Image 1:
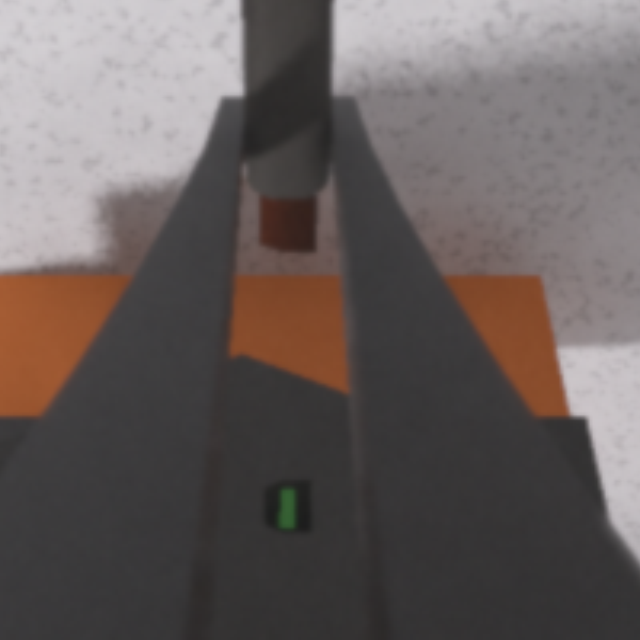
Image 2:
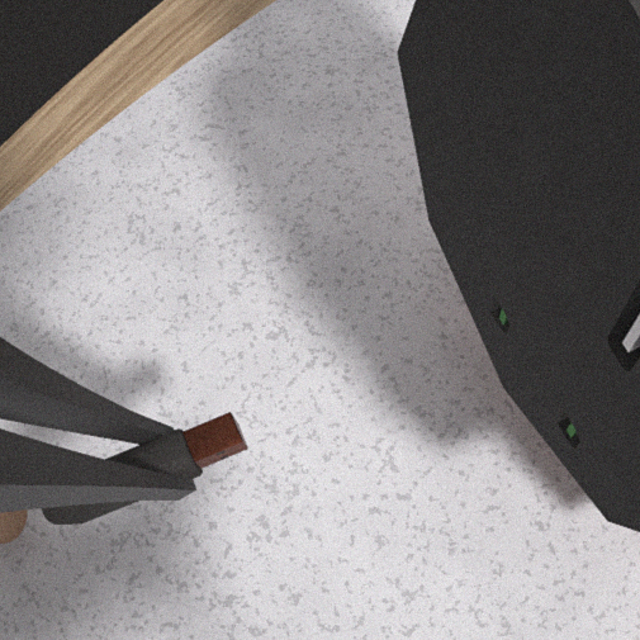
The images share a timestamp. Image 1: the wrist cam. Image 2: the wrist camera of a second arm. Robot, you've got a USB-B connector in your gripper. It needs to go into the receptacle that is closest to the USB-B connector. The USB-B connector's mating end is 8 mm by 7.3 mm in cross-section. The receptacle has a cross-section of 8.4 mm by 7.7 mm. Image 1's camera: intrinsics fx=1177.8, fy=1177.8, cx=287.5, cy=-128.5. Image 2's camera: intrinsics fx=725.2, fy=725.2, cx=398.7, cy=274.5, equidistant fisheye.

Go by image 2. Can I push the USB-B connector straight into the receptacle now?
Yes. It's lined up and straight, so guide it straight in.
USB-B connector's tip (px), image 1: (288, 228)
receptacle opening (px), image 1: (287, 505)
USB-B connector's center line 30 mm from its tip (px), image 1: (287, 54)
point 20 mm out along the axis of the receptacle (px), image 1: (287, 434)
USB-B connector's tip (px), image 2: (240, 431)
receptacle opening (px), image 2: (500, 317)
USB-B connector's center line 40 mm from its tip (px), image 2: (83, 495)
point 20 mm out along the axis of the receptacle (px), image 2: (425, 351)
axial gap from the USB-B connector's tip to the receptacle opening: 66.2 mm
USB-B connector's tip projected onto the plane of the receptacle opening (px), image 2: (500, 316)
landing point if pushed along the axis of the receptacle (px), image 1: (288, 505)
